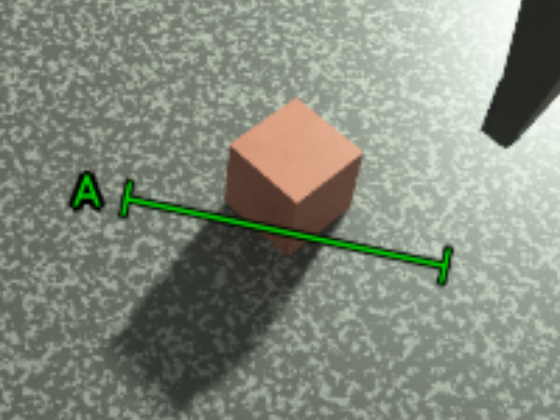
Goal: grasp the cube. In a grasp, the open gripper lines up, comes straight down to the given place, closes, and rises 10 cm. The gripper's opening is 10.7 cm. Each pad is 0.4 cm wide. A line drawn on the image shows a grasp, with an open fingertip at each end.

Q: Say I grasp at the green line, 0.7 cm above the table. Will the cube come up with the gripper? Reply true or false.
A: false
